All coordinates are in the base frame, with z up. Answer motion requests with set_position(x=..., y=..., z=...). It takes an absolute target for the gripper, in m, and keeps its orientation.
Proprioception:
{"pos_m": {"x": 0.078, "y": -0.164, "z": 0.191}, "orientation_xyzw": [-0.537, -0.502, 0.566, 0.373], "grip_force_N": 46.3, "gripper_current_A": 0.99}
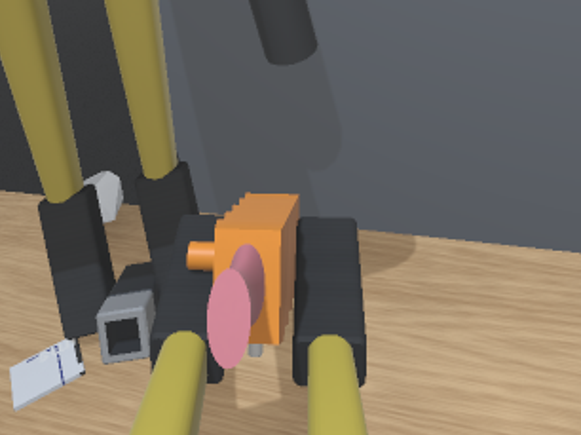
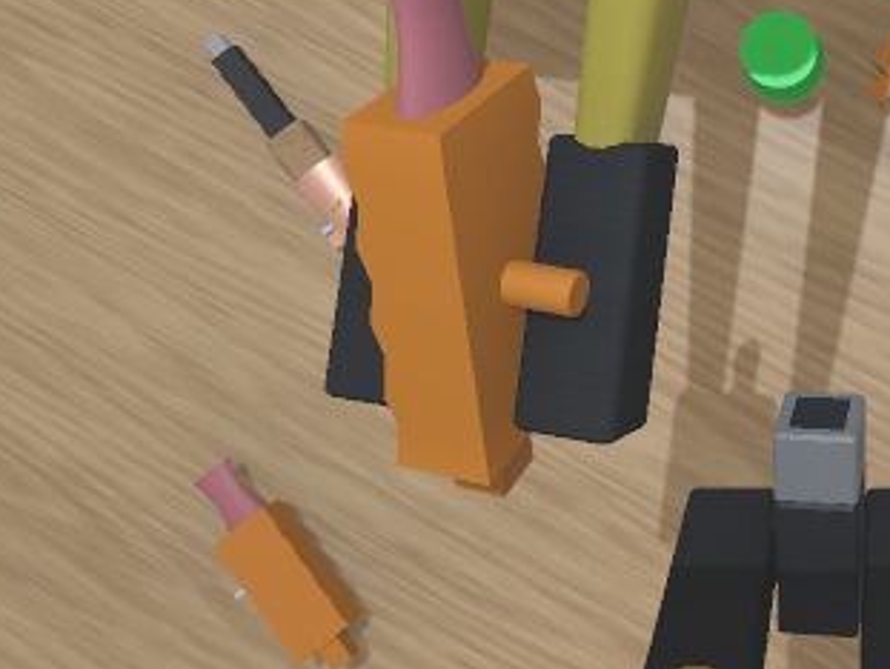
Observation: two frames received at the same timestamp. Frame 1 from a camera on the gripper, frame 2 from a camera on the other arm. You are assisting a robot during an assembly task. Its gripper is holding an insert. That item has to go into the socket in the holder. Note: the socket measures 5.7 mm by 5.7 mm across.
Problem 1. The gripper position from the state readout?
{"x": 0.078, "y": -0.164, "z": 0.191}

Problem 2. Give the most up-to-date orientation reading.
[-0.537, -0.502, 0.566, 0.373]
